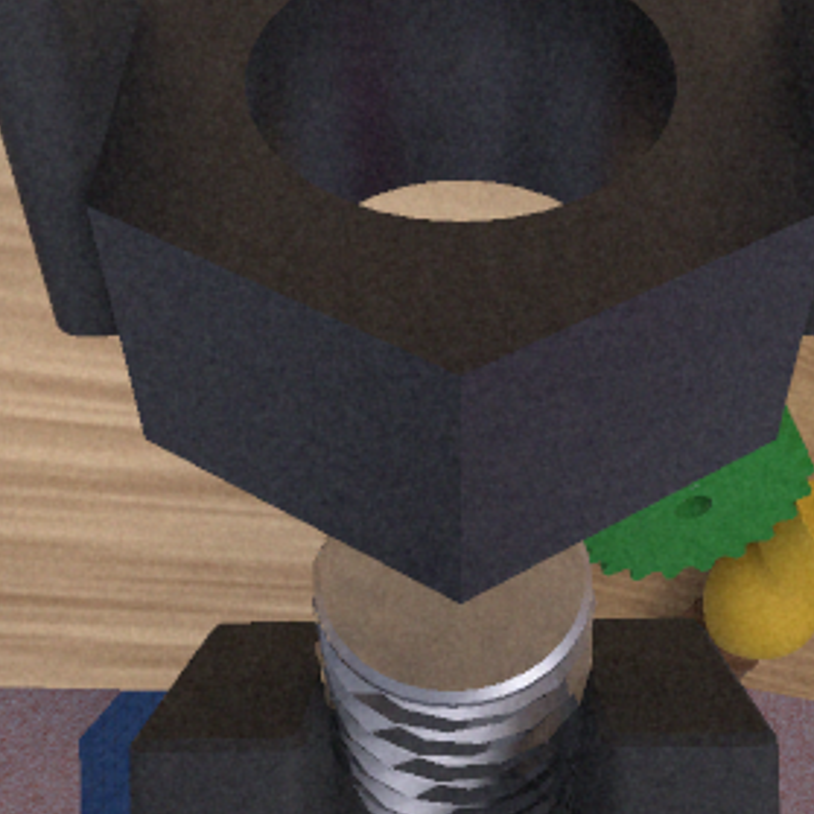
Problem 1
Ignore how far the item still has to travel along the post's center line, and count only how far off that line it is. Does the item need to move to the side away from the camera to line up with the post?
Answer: Yes
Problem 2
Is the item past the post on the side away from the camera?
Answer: No
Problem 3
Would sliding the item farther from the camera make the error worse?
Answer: No
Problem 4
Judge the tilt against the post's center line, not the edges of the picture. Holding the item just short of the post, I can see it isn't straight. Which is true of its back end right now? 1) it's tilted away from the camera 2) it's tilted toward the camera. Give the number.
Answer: 2
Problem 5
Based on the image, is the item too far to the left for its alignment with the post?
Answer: No
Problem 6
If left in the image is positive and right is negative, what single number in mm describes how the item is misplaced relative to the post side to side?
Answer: -1 mm
